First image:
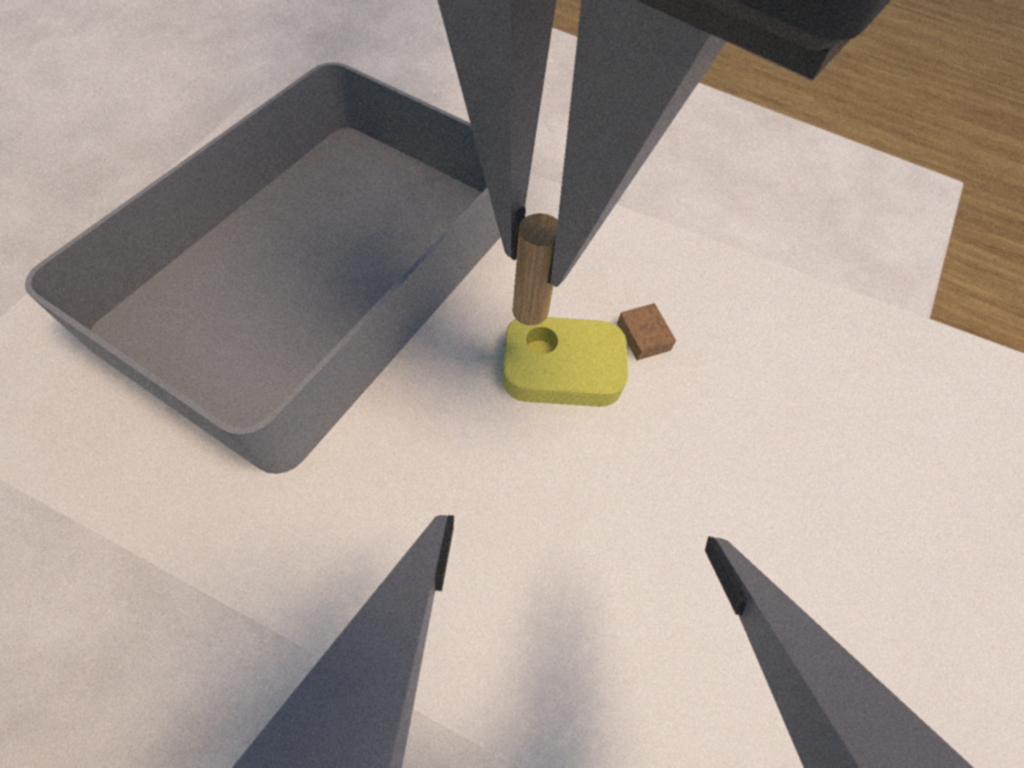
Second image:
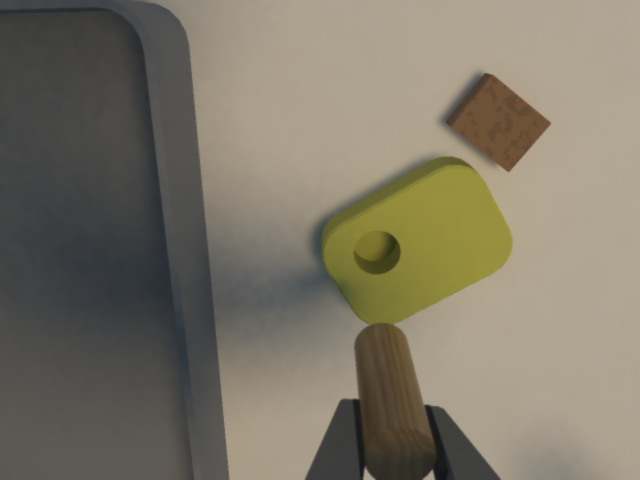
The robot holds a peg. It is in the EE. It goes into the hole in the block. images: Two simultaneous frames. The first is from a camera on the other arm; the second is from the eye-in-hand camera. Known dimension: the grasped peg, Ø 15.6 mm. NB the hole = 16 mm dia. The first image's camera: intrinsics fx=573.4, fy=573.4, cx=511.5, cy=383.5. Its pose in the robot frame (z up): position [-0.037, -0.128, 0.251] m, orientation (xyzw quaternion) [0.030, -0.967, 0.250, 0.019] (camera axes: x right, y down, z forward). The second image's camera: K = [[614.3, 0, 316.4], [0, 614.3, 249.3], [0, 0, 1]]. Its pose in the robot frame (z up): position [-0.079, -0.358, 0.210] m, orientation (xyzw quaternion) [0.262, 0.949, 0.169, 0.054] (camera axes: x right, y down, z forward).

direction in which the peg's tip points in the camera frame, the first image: [-0.05, 0.48, 0.87]
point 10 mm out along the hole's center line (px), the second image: (379, 263)
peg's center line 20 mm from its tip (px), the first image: (534, 280)
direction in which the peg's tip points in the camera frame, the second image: [0.01, -0.35, 0.94]
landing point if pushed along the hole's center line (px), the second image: (371, 291)
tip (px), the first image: (530, 310)
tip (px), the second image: (381, 346)
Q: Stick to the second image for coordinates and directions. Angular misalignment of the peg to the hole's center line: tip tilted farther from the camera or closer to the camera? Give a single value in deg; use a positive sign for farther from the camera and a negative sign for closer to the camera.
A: 0
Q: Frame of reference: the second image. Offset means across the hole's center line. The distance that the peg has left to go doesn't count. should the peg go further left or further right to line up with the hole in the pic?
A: further right
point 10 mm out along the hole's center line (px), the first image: (544, 328)
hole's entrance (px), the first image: (542, 340)
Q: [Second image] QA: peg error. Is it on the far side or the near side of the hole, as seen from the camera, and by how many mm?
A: Far side, 14 mm
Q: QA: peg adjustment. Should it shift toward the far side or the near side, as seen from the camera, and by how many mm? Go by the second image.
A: Near side, 14 mm
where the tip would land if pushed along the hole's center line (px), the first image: (524, 358)
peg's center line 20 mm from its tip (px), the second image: (387, 385)
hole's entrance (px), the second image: (377, 252)
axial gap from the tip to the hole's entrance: 3.9 cm
